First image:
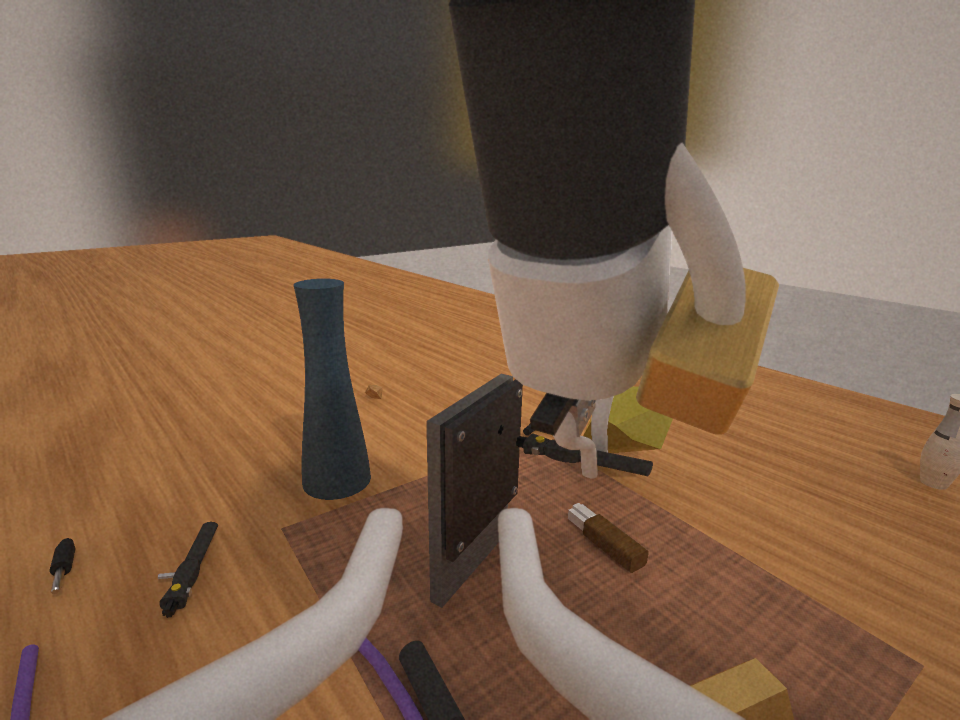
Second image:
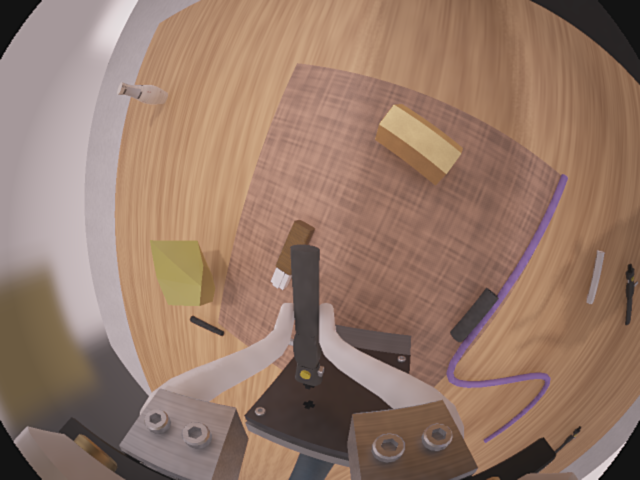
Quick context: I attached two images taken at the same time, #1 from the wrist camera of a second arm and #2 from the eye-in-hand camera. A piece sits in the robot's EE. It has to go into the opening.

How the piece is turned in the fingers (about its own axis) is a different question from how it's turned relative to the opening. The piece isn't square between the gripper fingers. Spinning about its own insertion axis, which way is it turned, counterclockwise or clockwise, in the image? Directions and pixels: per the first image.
clockwise
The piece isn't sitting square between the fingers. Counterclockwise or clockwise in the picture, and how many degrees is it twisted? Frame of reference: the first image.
Clockwise, 17°
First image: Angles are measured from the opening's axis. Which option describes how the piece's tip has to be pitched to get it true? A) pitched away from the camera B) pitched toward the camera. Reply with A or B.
B
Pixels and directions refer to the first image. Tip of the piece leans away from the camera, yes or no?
Yes
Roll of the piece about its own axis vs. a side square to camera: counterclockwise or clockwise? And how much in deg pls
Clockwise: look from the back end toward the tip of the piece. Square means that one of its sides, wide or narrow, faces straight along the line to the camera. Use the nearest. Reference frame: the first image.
Hard to tell from this view: probably between 6° clockwise and 39° counterclockwise. A closer look or another angle would help.
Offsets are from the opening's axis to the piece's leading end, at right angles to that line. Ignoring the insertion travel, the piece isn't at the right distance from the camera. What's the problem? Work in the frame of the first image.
It's too far from the camera.
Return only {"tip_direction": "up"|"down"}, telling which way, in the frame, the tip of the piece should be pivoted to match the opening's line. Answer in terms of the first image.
{"tip_direction": "up"}
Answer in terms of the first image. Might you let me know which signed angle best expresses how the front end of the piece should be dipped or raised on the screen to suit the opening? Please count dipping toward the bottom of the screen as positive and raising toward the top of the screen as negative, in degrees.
-5°
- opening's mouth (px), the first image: [500, 429]
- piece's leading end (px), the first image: [518, 441]
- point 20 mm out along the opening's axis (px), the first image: [536, 440]
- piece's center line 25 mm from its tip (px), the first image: [563, 450]
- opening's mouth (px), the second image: [309, 404]
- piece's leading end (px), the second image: [309, 385]
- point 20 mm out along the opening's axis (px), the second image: [307, 376]
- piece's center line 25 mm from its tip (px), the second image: [307, 349]
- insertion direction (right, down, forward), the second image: [0.00, 0.98, 0.20]
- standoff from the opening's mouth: 9.7 mm
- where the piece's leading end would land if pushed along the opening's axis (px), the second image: [309, 397]
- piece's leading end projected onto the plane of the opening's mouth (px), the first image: [501, 436]
